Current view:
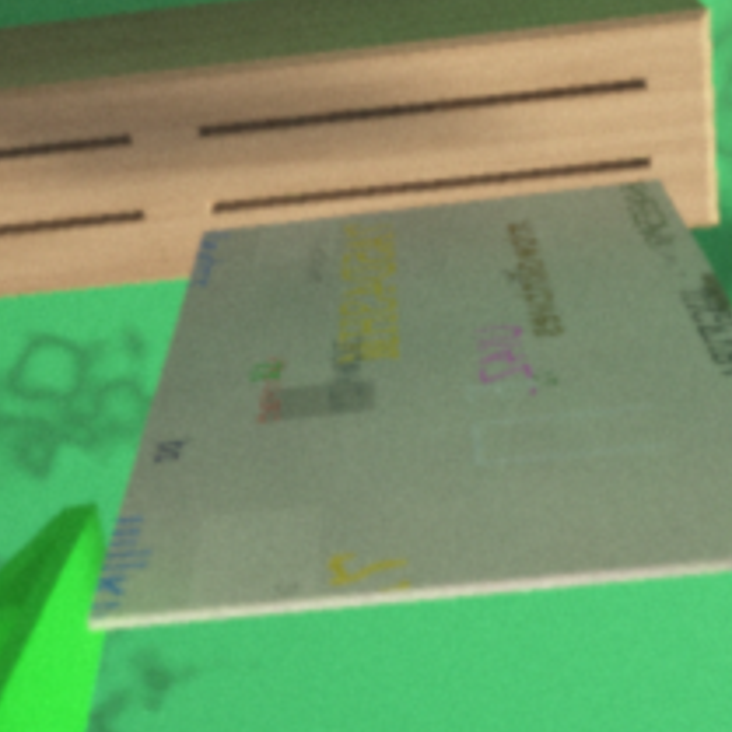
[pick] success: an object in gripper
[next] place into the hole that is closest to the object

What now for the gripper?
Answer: It's lined up and straight, so guide it straight in.
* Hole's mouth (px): (426, 185)
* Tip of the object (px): (428, 208)
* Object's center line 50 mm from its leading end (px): (447, 379)
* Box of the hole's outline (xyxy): [218, 158, 640, 212]
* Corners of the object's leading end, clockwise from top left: (214, 229), (647, 179), (647, 186), (215, 236)
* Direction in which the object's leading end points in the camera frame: [0.05, -0.34, 0.94]
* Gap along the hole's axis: 9.3 mm
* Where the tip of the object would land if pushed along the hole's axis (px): (426, 185)
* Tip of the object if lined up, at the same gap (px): (428, 208)
